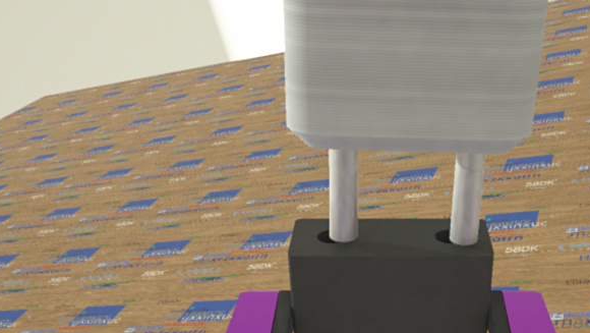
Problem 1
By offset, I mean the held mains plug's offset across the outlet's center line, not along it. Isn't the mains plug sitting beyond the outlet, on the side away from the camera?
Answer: No
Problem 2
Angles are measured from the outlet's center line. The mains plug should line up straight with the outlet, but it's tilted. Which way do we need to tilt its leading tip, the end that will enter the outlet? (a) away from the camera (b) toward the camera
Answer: a
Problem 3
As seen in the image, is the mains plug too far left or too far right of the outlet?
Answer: Too far right
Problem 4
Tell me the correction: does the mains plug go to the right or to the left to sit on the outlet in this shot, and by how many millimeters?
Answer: To the left, 2.1 millimeters
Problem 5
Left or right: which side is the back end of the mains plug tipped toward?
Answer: Right
